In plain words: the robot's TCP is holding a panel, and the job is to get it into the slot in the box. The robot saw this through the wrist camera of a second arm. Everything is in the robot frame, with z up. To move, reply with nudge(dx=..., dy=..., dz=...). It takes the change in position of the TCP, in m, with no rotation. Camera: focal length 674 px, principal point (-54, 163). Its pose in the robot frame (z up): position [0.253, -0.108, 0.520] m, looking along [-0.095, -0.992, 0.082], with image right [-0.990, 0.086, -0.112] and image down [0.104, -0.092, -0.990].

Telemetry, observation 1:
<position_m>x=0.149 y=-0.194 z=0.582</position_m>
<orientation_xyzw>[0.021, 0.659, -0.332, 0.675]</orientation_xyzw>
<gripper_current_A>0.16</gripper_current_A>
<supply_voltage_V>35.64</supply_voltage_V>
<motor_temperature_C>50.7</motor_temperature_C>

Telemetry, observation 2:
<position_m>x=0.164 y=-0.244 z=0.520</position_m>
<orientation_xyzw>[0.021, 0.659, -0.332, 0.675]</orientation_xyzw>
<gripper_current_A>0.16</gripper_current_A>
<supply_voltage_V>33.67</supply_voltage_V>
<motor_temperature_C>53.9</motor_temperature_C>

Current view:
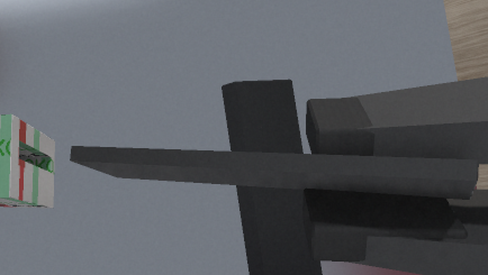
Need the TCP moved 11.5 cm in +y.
nudge(dx=0.000, dy=0.115, dz=0.000)
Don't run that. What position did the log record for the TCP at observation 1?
x=0.149 y=-0.194 z=0.582
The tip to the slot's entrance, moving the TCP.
nudge(dx=0.014, dy=-0.002, dz=0.003)
